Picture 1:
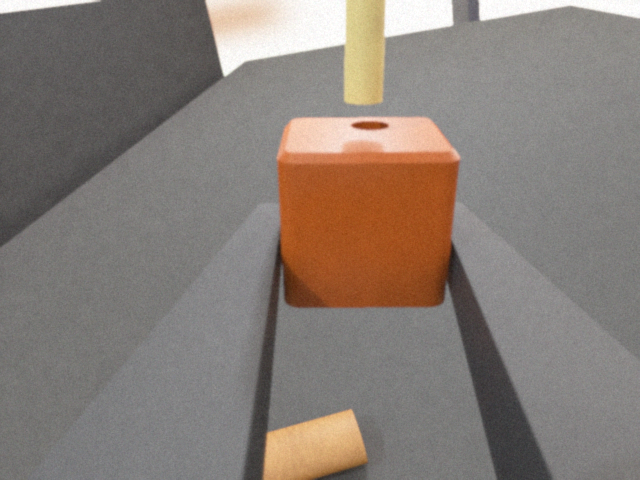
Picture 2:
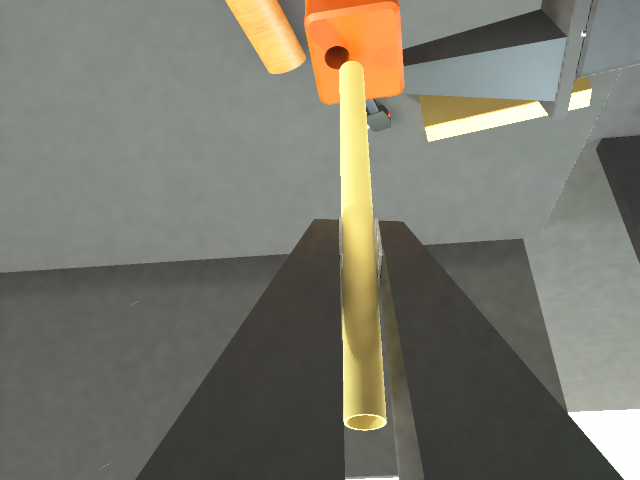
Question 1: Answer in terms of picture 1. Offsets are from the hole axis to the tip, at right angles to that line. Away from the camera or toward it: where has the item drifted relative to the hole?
Toward it
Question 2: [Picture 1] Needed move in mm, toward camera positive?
-4 mm
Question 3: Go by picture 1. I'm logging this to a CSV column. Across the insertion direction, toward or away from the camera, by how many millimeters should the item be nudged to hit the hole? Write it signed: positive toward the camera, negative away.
-4
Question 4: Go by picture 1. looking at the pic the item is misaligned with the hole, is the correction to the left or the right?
to the right
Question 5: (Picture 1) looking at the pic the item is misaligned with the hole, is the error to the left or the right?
to the left
